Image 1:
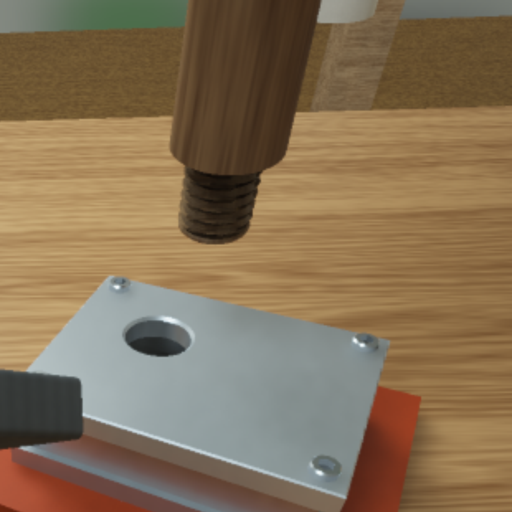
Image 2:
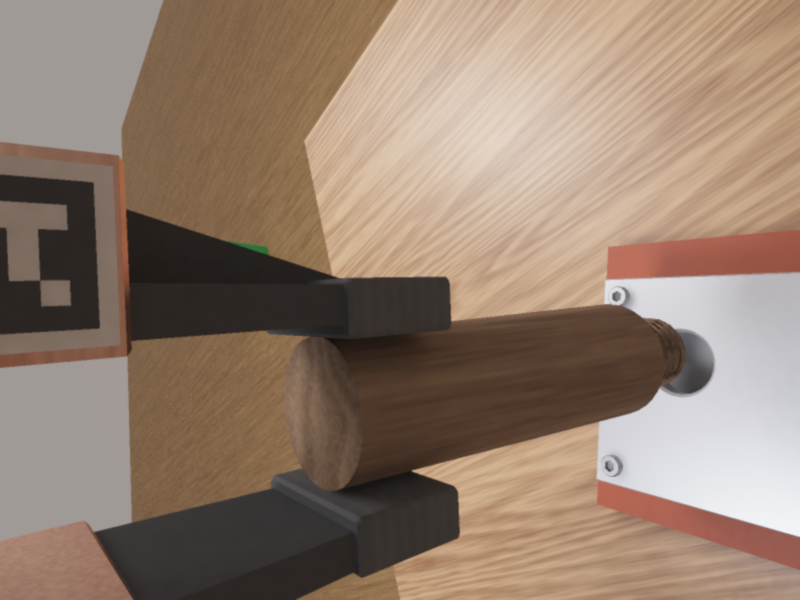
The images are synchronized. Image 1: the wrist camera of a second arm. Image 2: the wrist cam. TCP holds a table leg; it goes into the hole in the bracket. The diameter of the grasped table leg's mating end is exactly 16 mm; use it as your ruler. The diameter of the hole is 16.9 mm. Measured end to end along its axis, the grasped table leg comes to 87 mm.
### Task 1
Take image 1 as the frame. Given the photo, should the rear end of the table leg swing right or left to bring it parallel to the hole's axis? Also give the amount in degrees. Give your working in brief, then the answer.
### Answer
Tip at x=212, y=226
30 mm back along its center line: x=239, y=76
If it were straight, that would be at x=241, y=69
The difference has a component of 1.0 px left
At about 5.5 px/mm, that's 1.0 / 5.5 = 0.2 mm
Its rear end leans asin(0.2 / 30) = 0° that way
Answer: 0 deg
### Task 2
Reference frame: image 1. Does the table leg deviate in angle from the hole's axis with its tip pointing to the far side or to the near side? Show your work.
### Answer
Tip at x=212, y=226
30 mm back along its center line: x=239, y=76
If it were straight, that would be at x=241, y=69
The difference has a component of 5.5 px to the near side
At about 1.56 px/mm, that's 5.5 / 1.56 = 3.5 mm
Its rear end leans asin(3.5 / 30) = 7° that way, so its tip points to the far side
Answer: Far side
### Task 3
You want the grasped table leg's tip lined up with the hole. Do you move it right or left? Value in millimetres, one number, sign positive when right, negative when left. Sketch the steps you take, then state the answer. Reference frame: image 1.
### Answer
Tip at x=212, y=226, hole at x=158, y=335
Gap along the axis ≈ 29.0 mm
Pushed straight in, it lands at x=192, y=337
Its miss has a component of 33.8 px right
Scale that way ≈ 3.97 px/mm
Offset = 33.8 / 3.97 = 8.5 mm
Answer: -8.5
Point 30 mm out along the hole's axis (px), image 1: x=174, y=220
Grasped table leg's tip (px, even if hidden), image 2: x=651, y=351
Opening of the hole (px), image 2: x=679, y=362
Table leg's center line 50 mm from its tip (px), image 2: x=504, y=378
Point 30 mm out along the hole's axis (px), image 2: x=616, y=360
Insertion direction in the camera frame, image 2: [0.80, 0.08, 0.60]
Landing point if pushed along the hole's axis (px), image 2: x=711, y=354
